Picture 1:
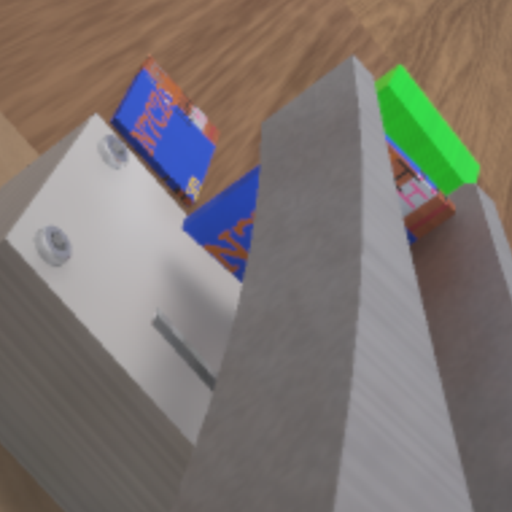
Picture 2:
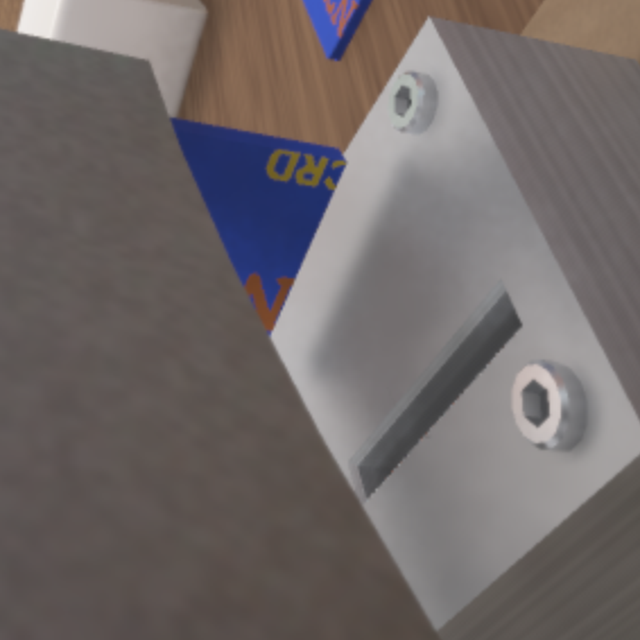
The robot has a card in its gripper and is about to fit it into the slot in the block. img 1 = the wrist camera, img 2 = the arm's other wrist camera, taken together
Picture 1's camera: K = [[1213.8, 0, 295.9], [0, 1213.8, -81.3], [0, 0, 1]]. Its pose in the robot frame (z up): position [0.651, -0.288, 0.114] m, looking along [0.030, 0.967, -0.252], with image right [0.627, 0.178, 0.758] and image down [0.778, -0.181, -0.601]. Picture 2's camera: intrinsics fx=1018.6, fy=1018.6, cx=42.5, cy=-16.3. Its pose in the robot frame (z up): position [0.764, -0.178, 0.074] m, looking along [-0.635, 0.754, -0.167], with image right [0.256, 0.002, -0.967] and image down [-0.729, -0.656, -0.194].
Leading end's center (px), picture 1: (236, 274)
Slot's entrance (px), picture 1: (215, 383)
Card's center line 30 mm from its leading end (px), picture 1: (393, 164)
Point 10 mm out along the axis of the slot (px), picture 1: (270, 346)
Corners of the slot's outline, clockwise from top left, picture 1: (159, 311), (275, 441), (272, 455), (154, 323)
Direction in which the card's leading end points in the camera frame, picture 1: [-0.76, 0.60, 0.25]
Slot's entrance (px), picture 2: (425, 402)
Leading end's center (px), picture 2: (298, 261)
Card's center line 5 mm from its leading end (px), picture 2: (247, 253)
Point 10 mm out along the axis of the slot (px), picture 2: (306, 385)
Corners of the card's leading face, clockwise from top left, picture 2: (340, 148), (349, 162), (258, 366), (252, 349)
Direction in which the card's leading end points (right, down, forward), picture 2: [0.97, 0.20, 0.17]
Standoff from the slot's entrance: 4.4 mm
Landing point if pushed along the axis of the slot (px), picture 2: (341, 268)
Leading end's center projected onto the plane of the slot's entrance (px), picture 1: (214, 290)

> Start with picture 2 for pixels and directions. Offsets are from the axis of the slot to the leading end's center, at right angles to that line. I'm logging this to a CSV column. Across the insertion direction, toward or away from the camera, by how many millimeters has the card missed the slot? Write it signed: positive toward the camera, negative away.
-14.5

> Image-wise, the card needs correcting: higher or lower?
Lower

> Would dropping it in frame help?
Yes

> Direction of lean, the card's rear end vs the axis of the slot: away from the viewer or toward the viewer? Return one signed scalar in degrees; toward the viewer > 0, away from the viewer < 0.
0.2

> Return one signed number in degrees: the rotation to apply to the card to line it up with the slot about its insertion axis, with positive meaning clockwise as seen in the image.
12.4

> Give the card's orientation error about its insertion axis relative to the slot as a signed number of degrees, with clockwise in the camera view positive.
-12.4°

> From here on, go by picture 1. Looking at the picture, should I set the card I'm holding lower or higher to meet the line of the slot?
lower
